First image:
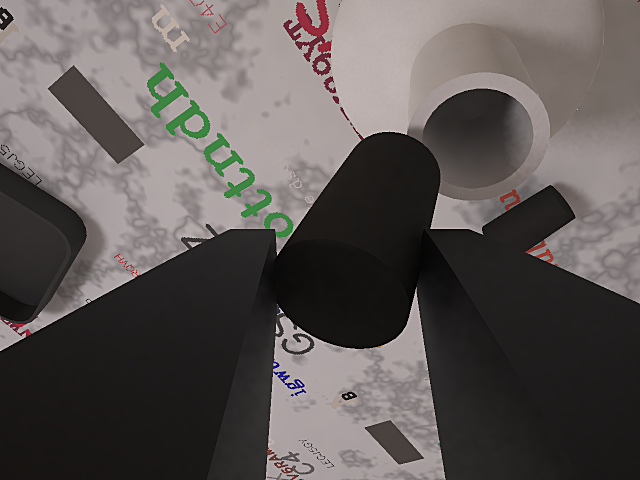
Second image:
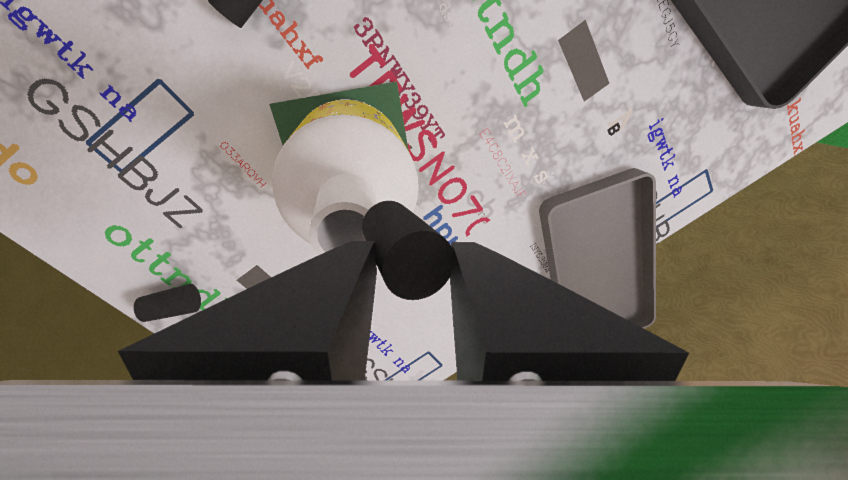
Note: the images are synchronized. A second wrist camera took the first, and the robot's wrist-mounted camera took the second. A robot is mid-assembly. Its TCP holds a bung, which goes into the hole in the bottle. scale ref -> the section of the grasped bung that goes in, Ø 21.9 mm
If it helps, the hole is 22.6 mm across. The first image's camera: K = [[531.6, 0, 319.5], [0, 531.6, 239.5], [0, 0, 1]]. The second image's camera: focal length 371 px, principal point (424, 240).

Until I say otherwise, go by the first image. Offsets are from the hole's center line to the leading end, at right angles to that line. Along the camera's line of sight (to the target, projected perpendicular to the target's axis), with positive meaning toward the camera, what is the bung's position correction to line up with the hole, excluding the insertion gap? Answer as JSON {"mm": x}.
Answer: {"mm": 3.6}
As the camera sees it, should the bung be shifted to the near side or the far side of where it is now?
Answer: the near side
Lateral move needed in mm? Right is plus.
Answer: 17.4 mm
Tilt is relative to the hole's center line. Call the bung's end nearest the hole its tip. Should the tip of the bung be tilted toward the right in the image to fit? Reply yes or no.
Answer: no
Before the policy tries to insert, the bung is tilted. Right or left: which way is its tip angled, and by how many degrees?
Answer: Right, 11 degrees
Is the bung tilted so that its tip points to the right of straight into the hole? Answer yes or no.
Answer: yes
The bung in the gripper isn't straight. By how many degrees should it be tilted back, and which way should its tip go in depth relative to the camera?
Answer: 2°, tip away from the camera
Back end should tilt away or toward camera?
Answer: toward
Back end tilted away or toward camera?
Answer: away
